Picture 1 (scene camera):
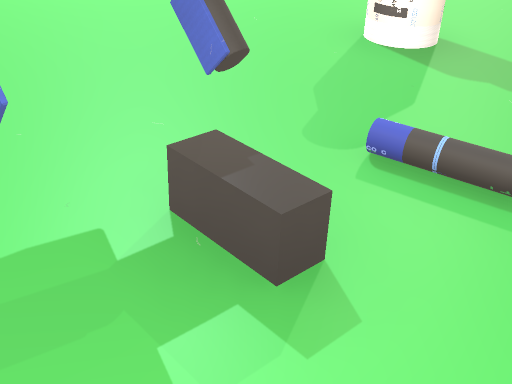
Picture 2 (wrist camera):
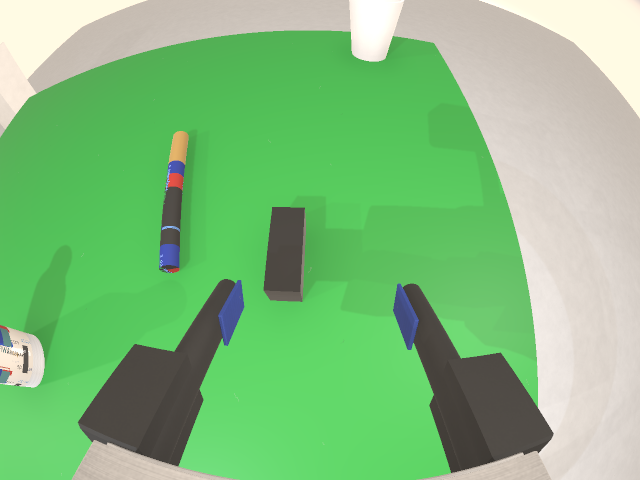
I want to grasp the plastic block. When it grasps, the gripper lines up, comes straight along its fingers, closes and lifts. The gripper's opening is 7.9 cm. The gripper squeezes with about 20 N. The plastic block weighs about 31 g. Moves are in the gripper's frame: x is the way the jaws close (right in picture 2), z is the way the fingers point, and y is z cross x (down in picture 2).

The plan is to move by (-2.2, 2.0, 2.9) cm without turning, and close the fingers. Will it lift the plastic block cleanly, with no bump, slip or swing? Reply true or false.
true

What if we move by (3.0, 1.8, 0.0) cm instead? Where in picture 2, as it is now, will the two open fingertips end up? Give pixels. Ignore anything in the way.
(300, 324) and (439, 322)

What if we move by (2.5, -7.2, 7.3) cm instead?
(300, 146) and (413, 151)

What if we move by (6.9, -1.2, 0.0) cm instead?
(378, 277) and (507, 275)

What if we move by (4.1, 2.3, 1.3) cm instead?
(320, 319) and (446, 317)

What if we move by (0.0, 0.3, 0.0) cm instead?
(243, 298) and (394, 302)

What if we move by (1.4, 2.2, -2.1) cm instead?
(266, 354) and (423, 353)

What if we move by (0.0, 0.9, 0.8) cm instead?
(248, 299) and (389, 302)

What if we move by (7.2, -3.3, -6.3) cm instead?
(437, 312) and (600, 294)
